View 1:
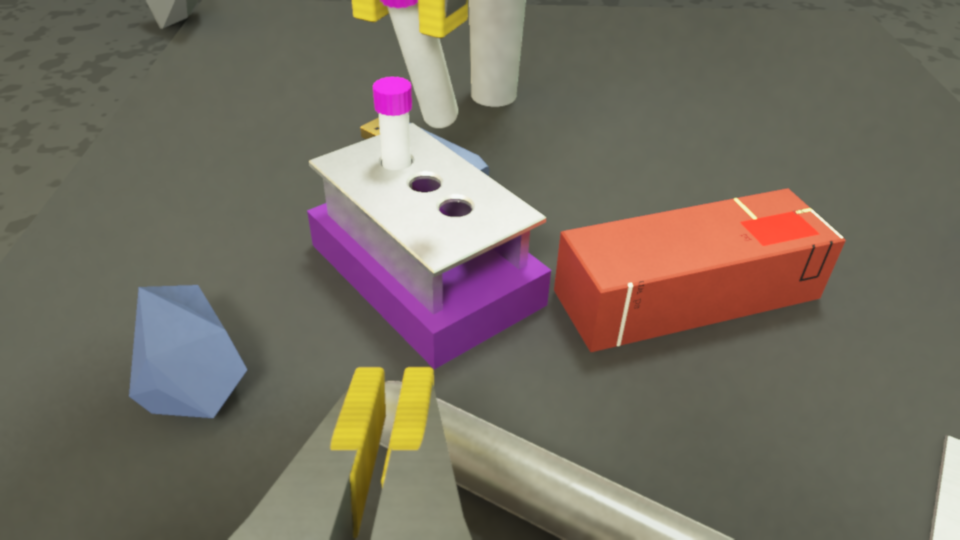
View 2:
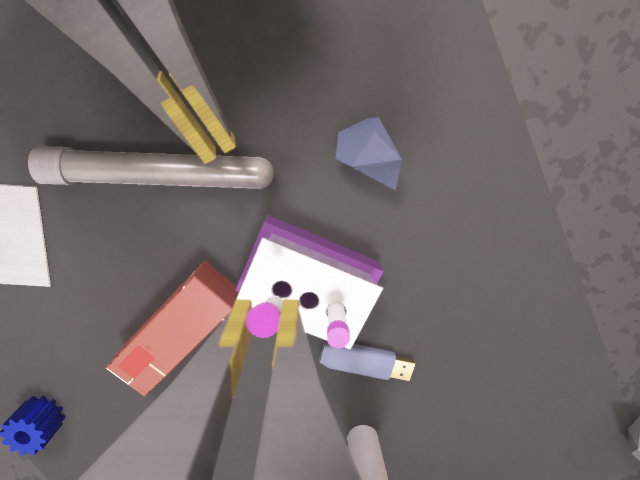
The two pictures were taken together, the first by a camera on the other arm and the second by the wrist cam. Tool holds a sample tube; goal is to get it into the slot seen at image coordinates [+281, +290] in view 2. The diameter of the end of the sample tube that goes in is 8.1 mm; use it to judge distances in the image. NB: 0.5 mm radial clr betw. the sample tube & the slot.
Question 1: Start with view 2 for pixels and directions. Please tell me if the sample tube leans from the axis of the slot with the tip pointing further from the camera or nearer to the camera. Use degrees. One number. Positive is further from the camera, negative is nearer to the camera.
+21
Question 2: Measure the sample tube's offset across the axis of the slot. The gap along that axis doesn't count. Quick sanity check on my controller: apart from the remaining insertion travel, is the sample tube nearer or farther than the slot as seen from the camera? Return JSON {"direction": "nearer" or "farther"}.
{"direction": "nearer"}
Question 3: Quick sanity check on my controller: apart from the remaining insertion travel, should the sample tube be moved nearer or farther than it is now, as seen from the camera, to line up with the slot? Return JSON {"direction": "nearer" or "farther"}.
{"direction": "farther"}
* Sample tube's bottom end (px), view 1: (441, 115)
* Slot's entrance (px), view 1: (455, 205)
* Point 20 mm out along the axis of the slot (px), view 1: (455, 139)
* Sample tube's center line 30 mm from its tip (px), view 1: (410, 11)
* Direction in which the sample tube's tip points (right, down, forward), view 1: [0.17, 0.51, 0.84]
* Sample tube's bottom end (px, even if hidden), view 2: (274, 305)
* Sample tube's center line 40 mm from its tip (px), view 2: (263, 320)
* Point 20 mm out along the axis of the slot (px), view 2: (278, 310)
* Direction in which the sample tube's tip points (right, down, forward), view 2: [-0.01, 0.05, 1.00]
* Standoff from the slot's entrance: 30.3 mm
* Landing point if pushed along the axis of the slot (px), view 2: (280, 275)
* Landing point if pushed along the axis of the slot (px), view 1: (443, 221)
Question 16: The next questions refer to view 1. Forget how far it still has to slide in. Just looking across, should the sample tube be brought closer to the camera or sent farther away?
farther away
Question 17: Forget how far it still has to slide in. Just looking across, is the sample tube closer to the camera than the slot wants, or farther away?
closer
